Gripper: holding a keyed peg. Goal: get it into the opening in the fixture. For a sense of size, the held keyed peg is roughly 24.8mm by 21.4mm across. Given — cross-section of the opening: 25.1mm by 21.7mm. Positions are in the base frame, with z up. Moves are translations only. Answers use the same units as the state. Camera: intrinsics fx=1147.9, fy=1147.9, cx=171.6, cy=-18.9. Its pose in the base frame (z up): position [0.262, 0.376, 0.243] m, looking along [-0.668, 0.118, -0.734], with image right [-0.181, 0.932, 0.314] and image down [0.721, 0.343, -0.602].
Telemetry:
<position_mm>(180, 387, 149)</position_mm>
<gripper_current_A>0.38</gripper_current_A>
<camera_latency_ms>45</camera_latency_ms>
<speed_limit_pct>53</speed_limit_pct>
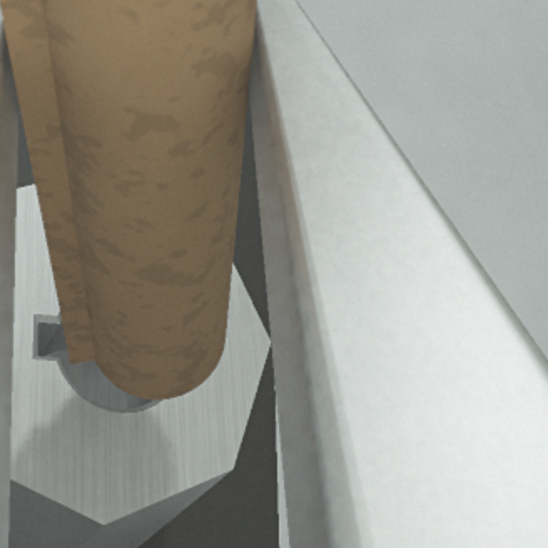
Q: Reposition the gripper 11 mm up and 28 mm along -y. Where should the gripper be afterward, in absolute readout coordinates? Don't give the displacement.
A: (180, 359, 160)

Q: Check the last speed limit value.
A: 53%

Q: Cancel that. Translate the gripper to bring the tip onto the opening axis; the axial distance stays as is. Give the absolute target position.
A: (175, 385, 149)
